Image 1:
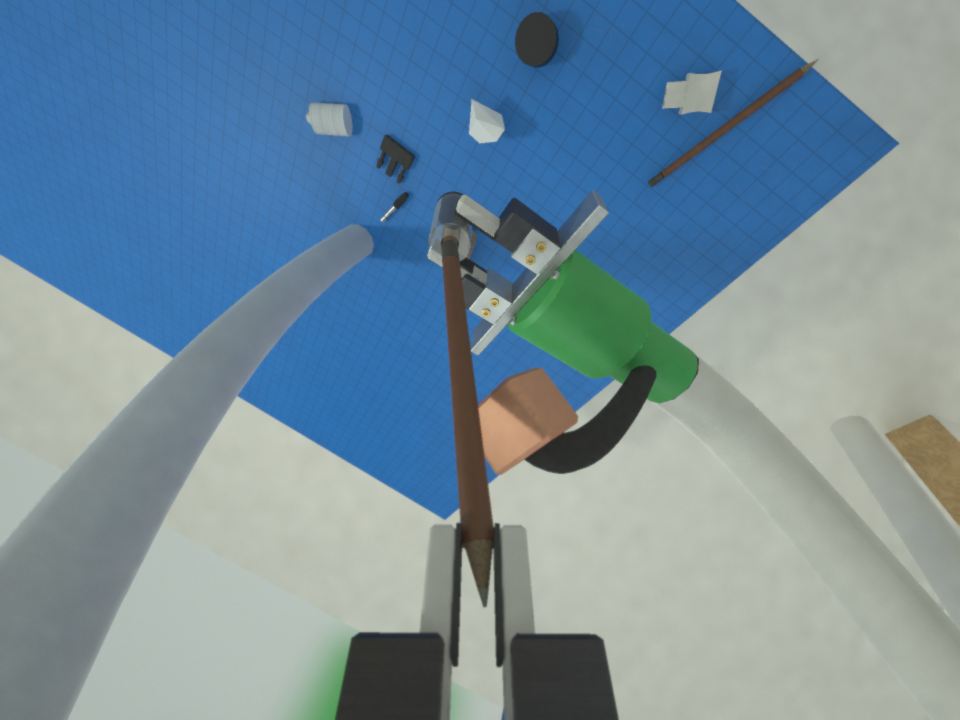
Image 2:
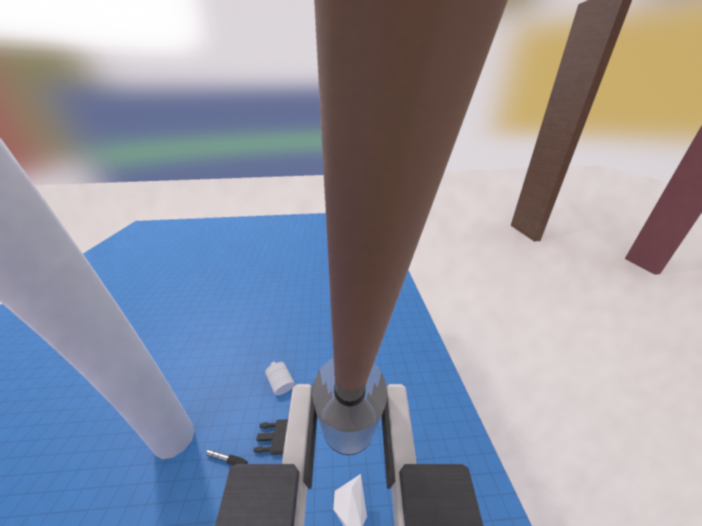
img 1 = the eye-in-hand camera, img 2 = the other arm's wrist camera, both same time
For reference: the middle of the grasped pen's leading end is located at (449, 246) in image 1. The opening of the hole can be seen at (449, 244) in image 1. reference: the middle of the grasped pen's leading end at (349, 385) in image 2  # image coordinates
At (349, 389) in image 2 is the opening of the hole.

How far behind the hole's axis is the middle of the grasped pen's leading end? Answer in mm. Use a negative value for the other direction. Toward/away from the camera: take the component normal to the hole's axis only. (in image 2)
0.1
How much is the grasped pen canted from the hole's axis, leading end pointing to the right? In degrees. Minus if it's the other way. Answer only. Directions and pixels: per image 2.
-1
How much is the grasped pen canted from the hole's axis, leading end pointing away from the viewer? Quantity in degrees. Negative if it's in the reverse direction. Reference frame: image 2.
7
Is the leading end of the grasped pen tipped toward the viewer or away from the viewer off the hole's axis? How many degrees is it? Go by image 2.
7 degrees away
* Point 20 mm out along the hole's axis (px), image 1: (447, 265)
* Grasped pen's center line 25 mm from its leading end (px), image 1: (452, 276)
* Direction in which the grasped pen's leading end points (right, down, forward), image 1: [-0.10, -0.73, 0.68]
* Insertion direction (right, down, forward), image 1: [0.01, -0.70, 0.71]
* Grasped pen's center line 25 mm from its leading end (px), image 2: (353, 357)
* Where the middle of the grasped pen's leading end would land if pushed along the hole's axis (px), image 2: (349, 388)
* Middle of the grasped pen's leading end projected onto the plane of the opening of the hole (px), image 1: (449, 244)
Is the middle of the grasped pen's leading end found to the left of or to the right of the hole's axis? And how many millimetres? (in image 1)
0.1 mm left
